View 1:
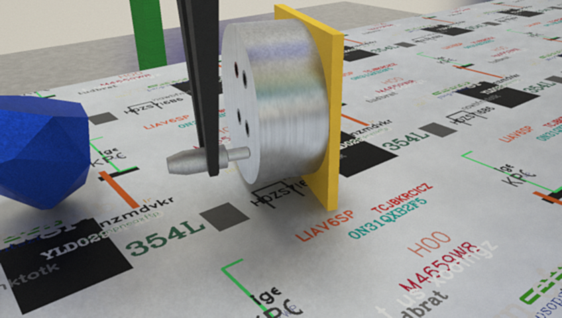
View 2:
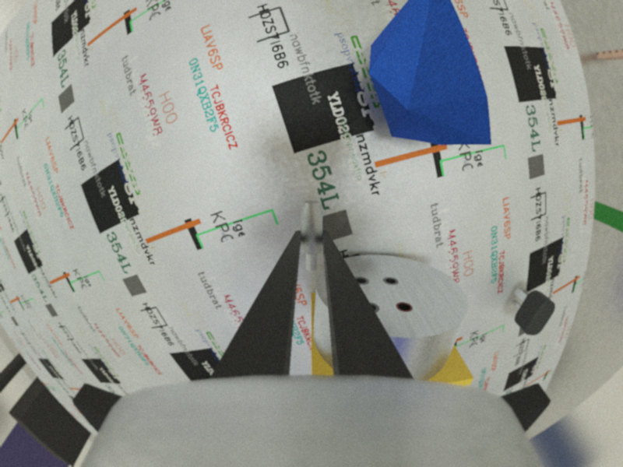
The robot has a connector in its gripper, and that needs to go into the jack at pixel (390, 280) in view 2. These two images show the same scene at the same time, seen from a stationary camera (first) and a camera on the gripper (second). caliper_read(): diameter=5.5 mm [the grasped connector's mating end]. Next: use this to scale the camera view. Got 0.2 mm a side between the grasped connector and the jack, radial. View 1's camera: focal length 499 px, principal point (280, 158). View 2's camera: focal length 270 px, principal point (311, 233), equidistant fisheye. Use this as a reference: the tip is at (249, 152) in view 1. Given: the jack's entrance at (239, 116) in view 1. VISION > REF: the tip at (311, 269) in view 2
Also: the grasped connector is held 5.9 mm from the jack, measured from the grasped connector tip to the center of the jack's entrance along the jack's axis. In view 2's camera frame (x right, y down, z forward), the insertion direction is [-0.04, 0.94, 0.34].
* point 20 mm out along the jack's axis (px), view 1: (200, 121)
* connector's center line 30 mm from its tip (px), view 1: (181, 163)
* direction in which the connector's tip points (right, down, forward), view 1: [0.94, -0.17, 0.30]
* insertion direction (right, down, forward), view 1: [0.95, -0.15, 0.27]
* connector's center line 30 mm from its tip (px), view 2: (311, 213)
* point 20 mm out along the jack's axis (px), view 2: (396, 247)
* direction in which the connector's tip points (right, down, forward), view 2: [0.00, 0.94, 0.34]
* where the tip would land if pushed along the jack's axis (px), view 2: (311, 279)
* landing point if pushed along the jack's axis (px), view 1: (262, 150)

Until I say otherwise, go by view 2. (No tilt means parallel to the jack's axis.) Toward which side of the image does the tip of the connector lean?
Right

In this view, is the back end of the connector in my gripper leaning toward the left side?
Yes

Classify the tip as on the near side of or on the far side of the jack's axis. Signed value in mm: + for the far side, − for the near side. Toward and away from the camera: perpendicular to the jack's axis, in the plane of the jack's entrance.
-8.8

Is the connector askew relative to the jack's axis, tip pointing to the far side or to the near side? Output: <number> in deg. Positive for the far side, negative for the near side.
+1

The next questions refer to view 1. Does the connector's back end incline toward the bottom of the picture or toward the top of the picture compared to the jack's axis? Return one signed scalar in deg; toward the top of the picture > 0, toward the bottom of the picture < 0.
-1
